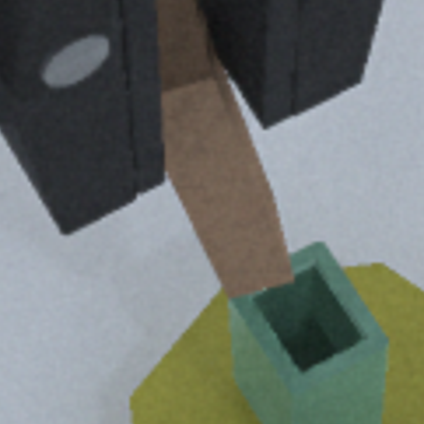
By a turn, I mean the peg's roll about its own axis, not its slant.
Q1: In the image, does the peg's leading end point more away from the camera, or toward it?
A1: away
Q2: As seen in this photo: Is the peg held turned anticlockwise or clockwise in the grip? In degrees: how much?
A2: clockwise, 17.7°
